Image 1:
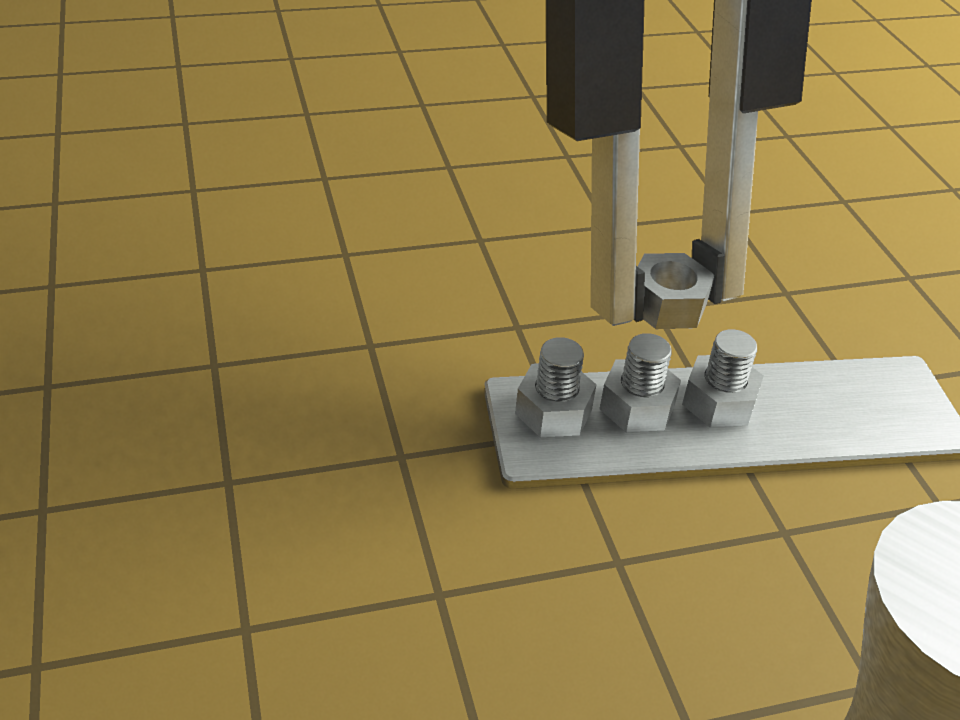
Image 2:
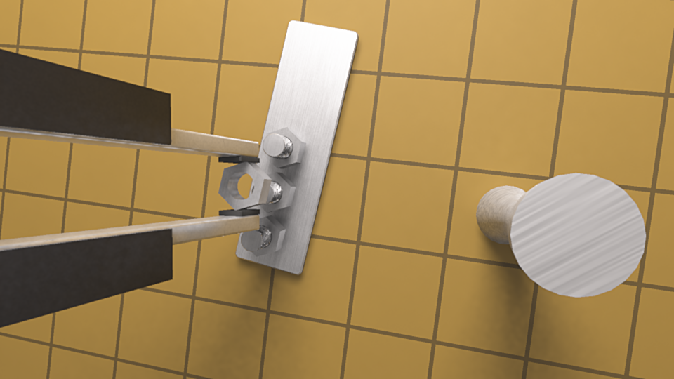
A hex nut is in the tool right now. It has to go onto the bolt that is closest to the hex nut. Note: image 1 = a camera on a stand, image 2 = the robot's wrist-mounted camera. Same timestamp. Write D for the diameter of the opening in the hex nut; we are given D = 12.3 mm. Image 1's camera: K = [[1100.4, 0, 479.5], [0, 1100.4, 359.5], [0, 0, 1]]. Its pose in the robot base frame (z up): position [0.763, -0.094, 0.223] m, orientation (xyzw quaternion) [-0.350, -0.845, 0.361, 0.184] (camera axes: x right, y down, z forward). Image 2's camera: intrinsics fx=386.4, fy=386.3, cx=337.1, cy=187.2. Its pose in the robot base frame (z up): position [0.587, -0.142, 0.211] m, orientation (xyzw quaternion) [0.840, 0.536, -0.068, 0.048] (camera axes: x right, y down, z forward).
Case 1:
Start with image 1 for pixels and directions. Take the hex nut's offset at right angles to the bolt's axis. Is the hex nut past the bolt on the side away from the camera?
Yes
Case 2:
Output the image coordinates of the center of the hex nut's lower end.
(666, 305)
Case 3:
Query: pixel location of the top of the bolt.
(650, 346)
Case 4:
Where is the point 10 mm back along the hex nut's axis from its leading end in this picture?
(673, 276)
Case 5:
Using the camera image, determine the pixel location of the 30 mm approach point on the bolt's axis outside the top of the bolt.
(669, 257)
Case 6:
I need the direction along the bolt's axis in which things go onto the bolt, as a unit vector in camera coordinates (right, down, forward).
[-0.06, 0.74, 0.67]
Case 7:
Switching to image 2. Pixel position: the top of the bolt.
(262, 192)
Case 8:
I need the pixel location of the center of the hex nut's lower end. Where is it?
(250, 186)
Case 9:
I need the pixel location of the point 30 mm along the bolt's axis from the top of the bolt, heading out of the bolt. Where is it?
(236, 194)
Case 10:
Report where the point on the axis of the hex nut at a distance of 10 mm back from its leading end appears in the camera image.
(241, 185)
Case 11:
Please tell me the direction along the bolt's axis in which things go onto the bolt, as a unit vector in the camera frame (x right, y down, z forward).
[0.17, -0.01, 0.99]
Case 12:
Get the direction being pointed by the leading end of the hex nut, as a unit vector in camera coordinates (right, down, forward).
[0.17, 0.01, 0.99]
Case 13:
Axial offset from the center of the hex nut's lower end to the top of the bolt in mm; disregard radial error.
12.3 mm
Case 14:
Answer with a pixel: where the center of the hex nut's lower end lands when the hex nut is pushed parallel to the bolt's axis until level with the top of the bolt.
(259, 186)
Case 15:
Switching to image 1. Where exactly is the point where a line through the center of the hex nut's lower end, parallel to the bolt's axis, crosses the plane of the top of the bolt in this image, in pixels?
(658, 340)
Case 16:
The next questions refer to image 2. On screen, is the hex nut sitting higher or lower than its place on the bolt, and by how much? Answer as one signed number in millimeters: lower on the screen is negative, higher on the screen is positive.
+3.4 mm
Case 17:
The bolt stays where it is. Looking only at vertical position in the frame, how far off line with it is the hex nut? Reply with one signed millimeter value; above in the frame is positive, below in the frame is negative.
+3.4 mm
